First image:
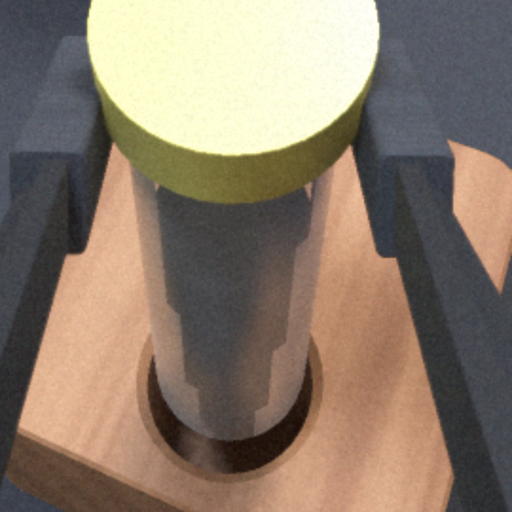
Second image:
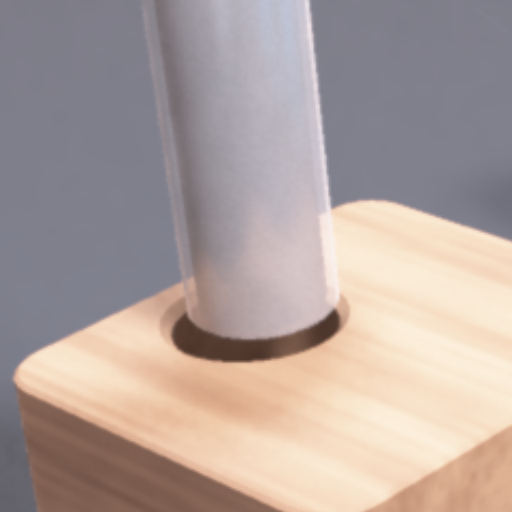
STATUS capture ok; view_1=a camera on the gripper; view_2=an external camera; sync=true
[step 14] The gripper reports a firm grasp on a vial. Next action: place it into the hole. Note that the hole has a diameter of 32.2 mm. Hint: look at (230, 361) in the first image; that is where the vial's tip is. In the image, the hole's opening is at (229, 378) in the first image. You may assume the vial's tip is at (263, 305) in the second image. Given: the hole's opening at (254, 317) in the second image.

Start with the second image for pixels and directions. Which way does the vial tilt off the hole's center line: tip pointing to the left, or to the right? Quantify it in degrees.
Right, 1 deg
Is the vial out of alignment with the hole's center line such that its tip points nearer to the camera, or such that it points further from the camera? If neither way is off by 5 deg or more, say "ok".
ok
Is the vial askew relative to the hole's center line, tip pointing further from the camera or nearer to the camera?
Further
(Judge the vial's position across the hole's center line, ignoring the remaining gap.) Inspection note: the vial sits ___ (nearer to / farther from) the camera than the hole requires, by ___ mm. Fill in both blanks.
Nearer to, 1.3 mm
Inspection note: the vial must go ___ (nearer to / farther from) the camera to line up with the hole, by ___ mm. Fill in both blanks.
Farther from, 1.3 mm
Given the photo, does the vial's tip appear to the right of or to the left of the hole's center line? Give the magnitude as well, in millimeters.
Right, 1.9 mm
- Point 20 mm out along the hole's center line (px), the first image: (225, 341)
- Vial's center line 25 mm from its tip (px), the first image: (230, 312)
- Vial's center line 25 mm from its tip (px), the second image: (248, 183)
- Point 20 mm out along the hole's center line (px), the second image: (243, 219)
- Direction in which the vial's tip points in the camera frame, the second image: [0.08, 0.81, 0.58]
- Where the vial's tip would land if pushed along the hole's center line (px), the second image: (265, 319)
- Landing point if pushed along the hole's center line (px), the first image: (230, 366)
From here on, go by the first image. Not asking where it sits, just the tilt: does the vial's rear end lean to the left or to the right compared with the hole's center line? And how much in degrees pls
Right, 2 deg
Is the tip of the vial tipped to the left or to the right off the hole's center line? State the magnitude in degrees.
Left, 2 deg
